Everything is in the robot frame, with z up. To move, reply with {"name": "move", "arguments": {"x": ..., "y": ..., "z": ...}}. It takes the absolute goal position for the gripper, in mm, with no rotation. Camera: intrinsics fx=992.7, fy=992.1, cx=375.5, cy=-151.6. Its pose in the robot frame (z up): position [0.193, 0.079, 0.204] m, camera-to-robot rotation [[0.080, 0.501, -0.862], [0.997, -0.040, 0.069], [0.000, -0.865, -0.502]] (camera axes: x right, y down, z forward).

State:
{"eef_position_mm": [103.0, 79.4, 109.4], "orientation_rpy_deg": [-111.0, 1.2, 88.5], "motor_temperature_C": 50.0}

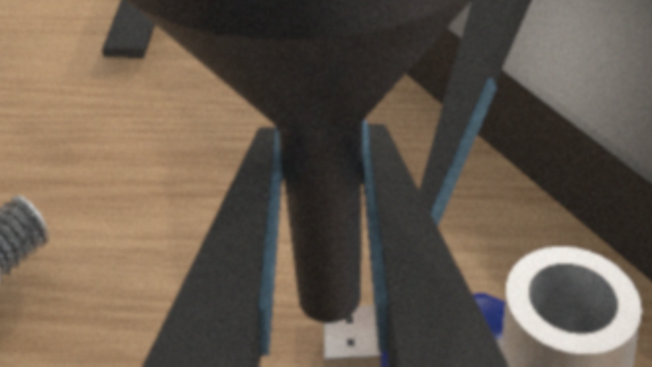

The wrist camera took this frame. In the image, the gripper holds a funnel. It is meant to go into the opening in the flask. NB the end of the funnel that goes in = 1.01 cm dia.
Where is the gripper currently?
[103.0, 79.4, 109.4]
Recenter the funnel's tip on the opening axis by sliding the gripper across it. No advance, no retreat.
{"name": "move", "arguments": {"x": 104.5, "y": 110.7, "z": 108.9}}
